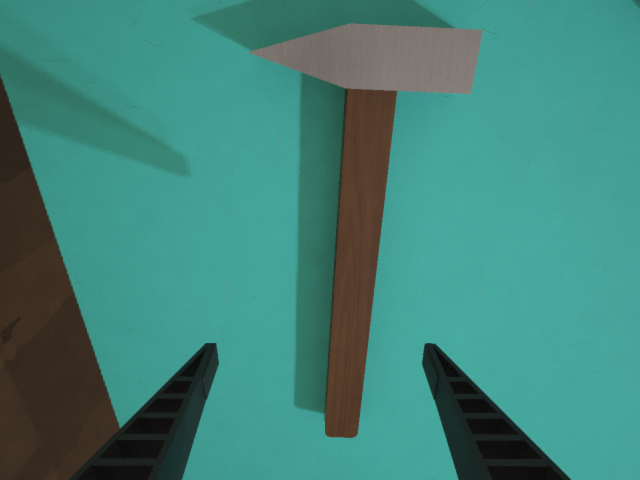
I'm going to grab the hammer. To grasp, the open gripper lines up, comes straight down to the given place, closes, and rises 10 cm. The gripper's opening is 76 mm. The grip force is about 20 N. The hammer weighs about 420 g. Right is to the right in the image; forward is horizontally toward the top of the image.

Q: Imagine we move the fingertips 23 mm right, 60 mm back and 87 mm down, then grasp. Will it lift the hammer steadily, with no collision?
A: No
